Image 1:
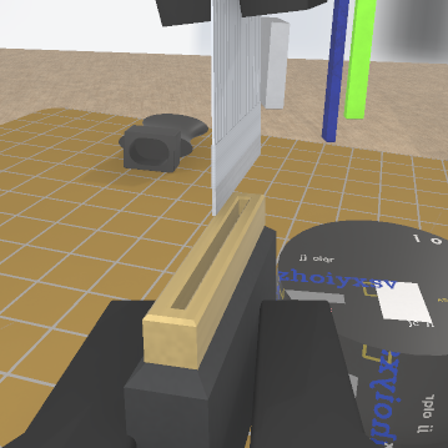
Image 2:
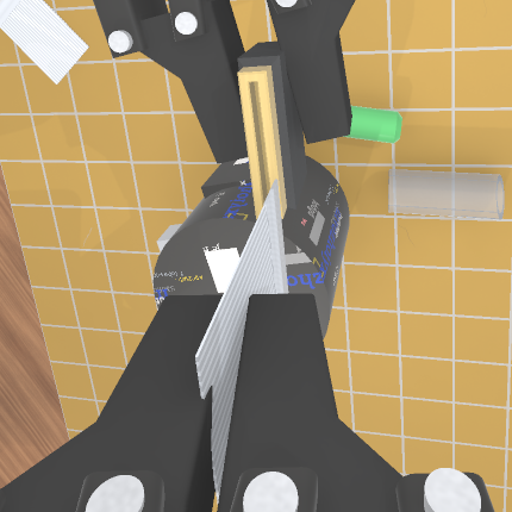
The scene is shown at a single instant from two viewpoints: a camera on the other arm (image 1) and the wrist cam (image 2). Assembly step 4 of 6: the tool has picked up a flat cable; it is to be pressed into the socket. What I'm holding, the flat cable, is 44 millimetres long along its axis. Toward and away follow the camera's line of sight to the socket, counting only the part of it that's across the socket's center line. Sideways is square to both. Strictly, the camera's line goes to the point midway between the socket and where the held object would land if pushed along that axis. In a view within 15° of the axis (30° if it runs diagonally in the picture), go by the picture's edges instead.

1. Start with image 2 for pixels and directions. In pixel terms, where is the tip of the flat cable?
(281, 237)
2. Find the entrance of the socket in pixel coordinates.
(260, 149)
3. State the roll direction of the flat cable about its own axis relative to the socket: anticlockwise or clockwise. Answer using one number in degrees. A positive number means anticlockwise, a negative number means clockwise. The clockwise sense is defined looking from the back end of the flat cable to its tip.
-1
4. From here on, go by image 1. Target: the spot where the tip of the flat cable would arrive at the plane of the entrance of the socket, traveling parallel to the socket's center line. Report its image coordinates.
(239, 181)
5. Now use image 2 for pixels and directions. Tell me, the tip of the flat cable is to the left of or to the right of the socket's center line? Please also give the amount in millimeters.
10 mm right
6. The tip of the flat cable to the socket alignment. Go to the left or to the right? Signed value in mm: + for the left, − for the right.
10
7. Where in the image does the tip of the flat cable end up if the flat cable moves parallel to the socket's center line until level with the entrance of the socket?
(282, 236)
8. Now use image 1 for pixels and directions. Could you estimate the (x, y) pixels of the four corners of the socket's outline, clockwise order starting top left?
(239, 197), (248, 197), (184, 307), (169, 305)
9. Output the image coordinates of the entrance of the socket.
(217, 241)
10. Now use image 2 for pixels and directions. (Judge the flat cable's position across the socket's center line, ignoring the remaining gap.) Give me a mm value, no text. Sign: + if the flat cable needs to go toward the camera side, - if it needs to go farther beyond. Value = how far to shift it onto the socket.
16
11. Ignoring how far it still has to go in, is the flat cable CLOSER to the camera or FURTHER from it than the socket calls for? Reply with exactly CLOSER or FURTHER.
FURTHER
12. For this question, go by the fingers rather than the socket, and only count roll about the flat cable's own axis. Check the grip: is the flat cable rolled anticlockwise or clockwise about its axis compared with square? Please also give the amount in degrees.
4 deg anticlockwise
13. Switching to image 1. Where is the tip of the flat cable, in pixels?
(239, 180)
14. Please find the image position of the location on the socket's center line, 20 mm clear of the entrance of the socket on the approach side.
(213, 82)
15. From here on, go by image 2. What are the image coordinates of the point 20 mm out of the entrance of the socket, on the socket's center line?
(232, 198)
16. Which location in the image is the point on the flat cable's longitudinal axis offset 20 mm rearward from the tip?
(258, 305)
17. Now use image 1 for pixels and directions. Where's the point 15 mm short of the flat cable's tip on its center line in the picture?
(239, 88)
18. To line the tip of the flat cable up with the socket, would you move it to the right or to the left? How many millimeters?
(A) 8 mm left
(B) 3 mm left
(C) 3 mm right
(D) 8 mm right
B
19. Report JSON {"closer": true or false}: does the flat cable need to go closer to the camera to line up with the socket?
{"closer": true}
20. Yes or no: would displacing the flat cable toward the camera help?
Yes
